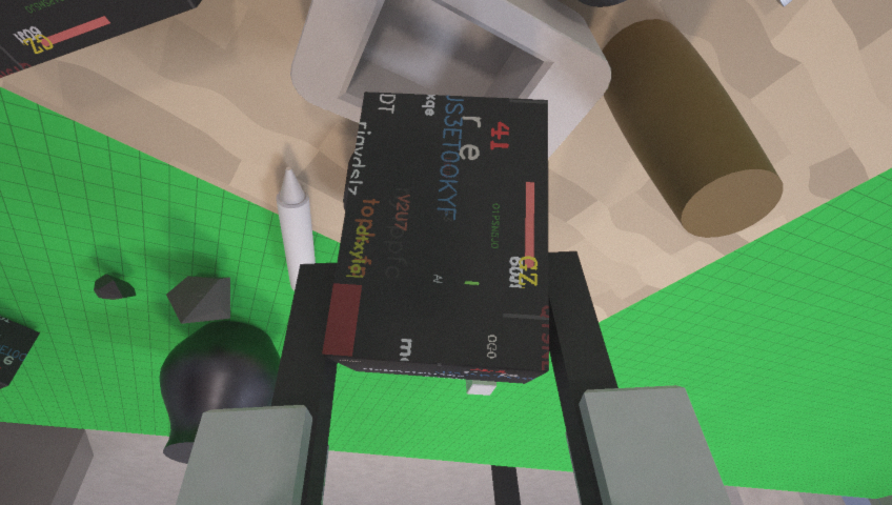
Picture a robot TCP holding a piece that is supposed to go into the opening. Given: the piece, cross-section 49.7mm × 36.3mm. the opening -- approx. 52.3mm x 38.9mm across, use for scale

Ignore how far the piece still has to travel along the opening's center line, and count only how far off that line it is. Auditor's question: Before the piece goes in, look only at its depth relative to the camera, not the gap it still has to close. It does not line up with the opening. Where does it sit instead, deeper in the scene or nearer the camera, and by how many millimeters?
Deeper in the scene, 7 mm

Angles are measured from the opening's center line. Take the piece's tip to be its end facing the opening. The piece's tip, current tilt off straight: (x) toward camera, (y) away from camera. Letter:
x

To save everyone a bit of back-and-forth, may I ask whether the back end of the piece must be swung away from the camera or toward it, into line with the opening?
Toward

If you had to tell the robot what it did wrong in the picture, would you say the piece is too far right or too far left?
I'd say it's too far right.

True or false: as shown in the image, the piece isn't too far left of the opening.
True

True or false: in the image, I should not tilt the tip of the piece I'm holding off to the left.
False

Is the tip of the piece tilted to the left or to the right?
The tip is tilted to the right.

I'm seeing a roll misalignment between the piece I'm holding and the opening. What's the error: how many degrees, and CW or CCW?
30° CCW
